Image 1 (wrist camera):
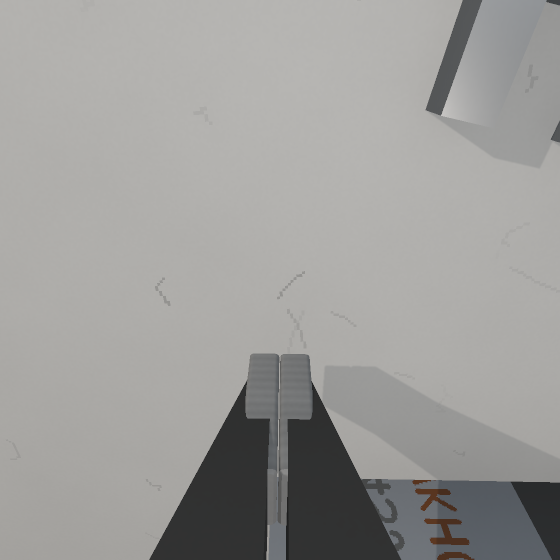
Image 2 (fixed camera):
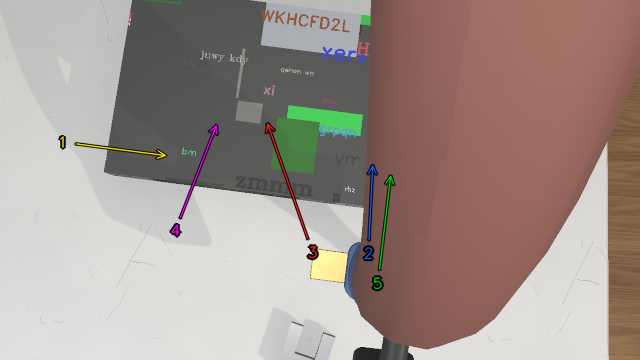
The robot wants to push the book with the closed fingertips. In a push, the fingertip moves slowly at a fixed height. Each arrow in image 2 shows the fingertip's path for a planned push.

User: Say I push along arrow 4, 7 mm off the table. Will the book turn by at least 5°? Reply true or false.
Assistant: true
